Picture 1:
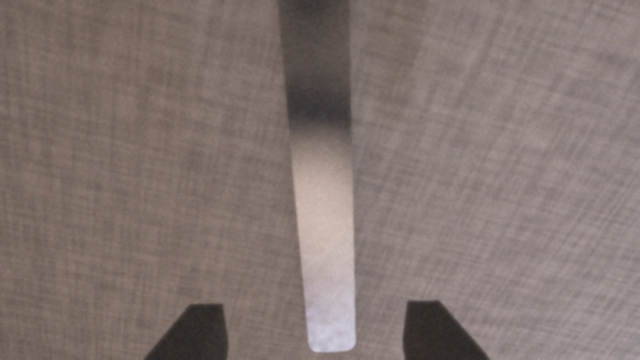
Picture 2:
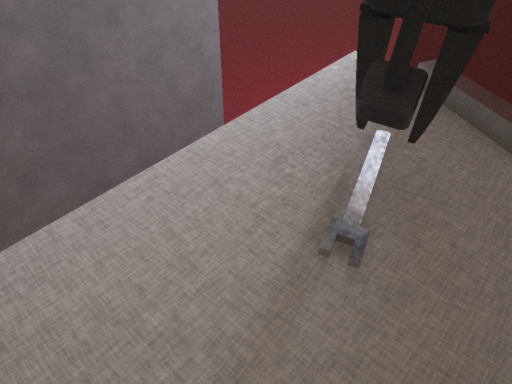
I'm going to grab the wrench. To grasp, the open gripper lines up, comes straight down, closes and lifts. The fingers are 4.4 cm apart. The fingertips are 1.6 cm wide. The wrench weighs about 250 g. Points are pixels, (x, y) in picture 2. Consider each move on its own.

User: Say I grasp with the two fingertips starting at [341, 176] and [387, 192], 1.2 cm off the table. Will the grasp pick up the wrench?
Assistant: No.

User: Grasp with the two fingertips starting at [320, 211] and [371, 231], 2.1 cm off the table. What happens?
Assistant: The fingers miss it, and close on air.

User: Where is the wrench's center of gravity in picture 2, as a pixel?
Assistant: [362, 191]

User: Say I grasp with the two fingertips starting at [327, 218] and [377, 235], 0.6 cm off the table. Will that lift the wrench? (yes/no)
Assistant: yes

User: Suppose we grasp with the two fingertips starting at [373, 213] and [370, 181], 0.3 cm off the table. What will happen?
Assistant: A finger hits the wrench on the way in.

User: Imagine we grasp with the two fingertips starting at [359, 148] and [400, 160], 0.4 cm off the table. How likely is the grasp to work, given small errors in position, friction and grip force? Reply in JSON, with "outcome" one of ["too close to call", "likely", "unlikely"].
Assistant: {"outcome": "likely"}
